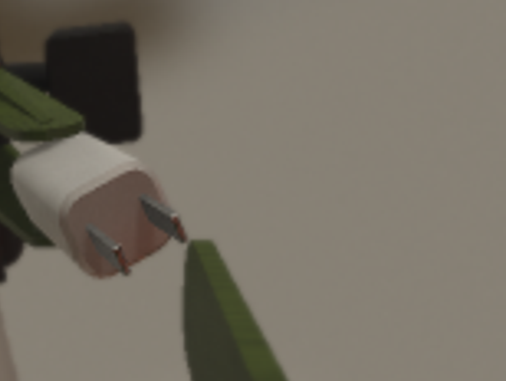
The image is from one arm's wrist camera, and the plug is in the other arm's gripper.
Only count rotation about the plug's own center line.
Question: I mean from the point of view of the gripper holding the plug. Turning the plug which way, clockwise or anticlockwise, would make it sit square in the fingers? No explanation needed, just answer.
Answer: anticlockwise
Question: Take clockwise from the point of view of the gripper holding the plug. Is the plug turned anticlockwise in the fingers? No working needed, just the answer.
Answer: no
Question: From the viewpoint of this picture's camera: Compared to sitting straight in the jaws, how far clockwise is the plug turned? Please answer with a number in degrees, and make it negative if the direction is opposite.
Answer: -19
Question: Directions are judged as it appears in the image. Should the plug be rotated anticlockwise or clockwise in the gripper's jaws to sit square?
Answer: clockwise
